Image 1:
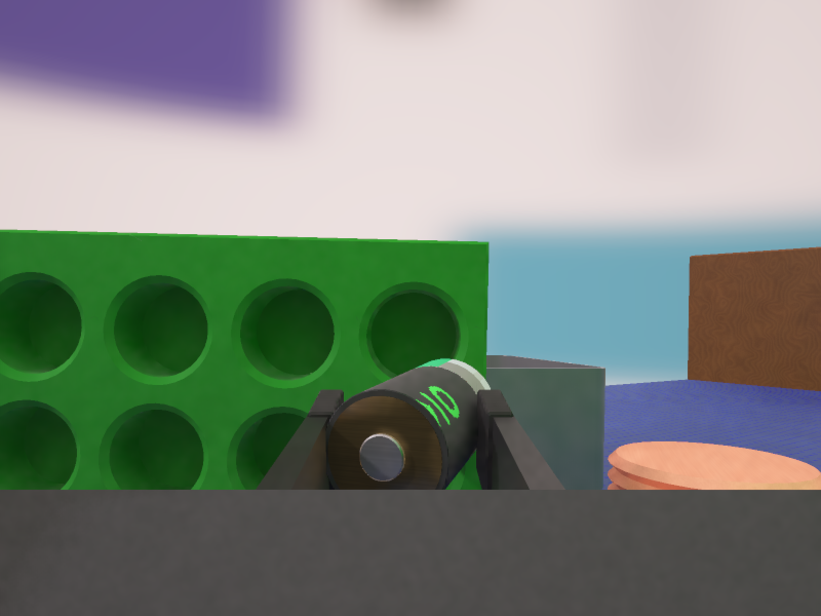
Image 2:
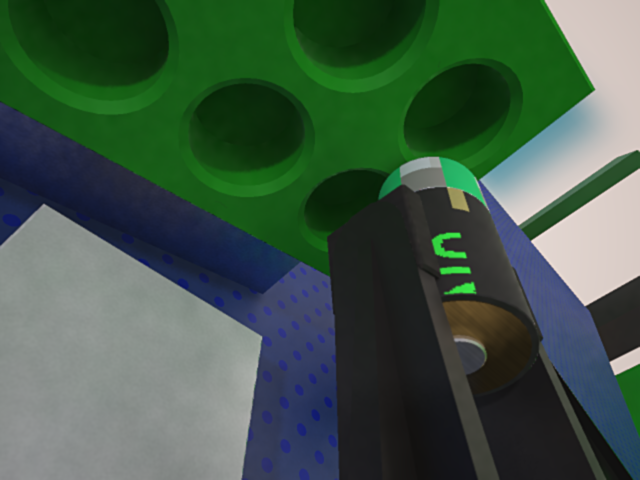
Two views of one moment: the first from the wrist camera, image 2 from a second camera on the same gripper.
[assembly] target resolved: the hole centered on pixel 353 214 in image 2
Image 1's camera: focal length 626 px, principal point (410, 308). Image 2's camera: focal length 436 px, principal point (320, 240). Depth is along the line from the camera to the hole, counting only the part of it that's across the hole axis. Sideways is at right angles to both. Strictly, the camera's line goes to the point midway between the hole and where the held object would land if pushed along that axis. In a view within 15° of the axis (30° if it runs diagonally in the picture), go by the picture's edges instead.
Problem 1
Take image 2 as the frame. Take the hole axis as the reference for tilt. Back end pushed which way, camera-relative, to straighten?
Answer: Away from the camera.
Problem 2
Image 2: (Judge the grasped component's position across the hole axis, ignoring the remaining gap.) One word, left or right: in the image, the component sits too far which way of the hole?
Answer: right
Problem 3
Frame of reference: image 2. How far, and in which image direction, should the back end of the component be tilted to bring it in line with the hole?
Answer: 10° to the right
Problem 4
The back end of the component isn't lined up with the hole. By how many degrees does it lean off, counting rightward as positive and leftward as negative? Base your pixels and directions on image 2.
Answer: -10°
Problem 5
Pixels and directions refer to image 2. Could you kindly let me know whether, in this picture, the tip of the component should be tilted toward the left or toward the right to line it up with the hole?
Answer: The tip should be tilted toward the left.
